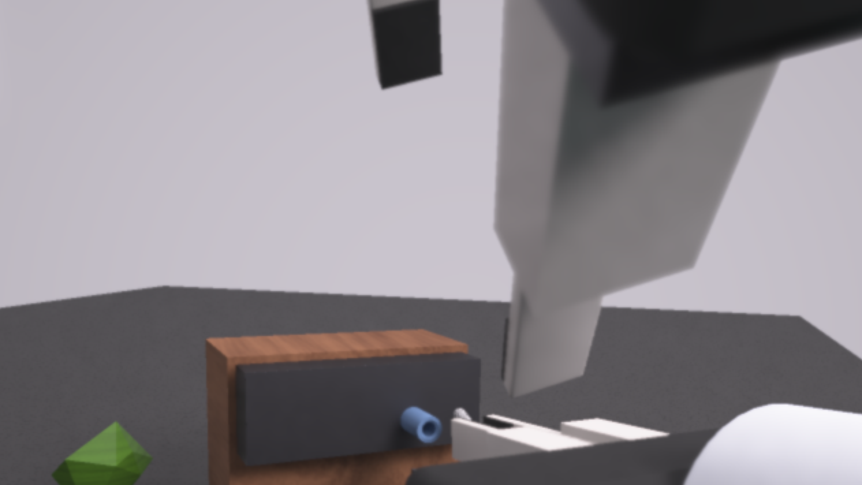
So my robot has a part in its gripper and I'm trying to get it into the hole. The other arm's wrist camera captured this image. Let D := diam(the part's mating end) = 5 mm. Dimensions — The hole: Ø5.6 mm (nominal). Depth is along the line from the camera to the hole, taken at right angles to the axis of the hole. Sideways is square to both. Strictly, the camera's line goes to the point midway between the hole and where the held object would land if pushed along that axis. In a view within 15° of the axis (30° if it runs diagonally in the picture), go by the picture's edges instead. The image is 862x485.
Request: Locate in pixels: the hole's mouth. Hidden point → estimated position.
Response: [429, 429]
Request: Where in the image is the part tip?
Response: [459, 414]
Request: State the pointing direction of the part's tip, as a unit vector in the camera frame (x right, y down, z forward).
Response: [-0.27, -0.28, 0.92]
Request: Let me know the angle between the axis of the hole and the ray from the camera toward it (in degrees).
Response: 27.9
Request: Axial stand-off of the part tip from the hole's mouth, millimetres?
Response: 5.1 mm
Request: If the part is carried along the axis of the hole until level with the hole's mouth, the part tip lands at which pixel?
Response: [453, 411]
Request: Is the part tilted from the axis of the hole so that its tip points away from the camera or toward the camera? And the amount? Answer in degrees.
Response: Can't tell exactly from this view: somewhere between 8.0 degrees toward and 33.0 degrees away. A closer look or another angle would help.
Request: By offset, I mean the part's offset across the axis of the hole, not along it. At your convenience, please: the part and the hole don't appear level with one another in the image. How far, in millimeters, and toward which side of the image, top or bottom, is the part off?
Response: Toward the top, 10.4 mm
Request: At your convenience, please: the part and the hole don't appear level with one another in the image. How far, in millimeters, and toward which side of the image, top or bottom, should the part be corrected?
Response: Toward the bottom, 10.4 mm
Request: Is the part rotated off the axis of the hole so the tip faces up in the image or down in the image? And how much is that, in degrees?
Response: Can't tell exactly from this view: somewhere between 26.0 degrees up and 10.0 degrees down. A closer look or another angle would help.
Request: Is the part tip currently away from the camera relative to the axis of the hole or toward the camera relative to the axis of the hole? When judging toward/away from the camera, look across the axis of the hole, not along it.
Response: away
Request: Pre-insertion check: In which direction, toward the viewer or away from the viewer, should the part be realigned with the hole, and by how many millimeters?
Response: Toward the viewer, 5.1 mm
